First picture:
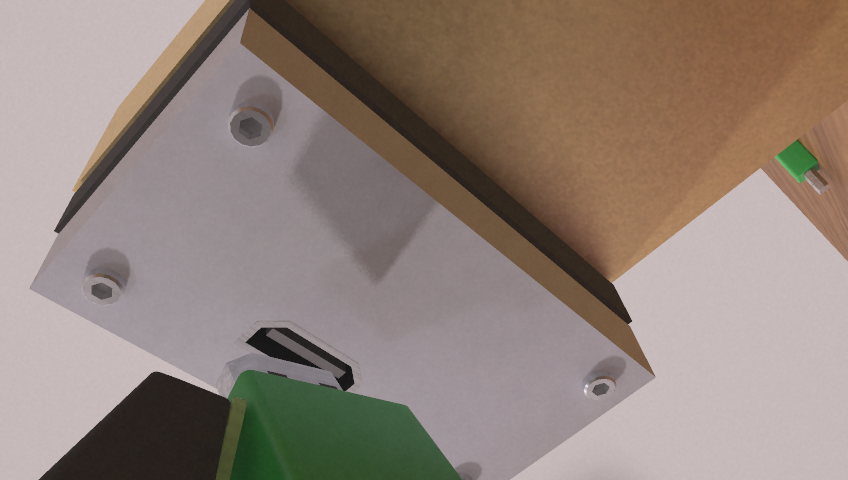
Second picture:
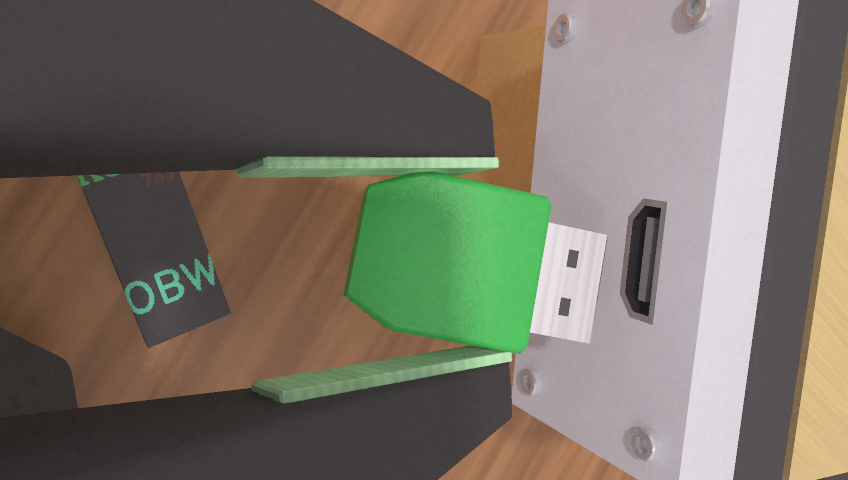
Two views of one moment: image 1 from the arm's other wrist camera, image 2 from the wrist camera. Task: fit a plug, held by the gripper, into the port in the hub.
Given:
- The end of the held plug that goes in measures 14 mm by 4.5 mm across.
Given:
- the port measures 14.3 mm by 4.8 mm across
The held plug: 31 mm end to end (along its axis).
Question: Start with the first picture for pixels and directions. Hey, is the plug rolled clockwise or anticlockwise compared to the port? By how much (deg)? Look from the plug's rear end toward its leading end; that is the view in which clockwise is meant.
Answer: anticlockwise, 10.9°

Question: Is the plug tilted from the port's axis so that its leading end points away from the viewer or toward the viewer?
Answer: away

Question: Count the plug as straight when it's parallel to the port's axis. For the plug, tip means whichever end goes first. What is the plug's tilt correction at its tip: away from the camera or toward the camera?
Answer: The tip needs 11.2° toward the camera.

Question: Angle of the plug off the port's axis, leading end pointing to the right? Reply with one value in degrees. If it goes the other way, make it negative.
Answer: -18.9

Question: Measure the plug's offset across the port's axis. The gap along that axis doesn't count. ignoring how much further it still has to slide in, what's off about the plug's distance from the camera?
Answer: it's too close
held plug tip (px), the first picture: [283, 378]
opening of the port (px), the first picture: [306, 358]
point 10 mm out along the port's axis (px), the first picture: [304, 423]
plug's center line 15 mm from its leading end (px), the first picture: [330, 466]
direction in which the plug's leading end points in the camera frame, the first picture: [-0.44, -0.39, 0.81]
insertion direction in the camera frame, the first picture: [-0.11, -0.56, 0.82]
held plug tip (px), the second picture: [593, 289]
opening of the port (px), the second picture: [641, 259]
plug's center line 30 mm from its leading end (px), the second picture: [366, 243]
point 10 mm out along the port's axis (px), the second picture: [582, 260]
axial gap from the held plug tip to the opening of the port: 6.8 mm
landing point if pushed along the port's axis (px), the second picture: [631, 287]
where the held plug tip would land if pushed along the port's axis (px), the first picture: [286, 337]

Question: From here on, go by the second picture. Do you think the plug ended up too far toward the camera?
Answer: No
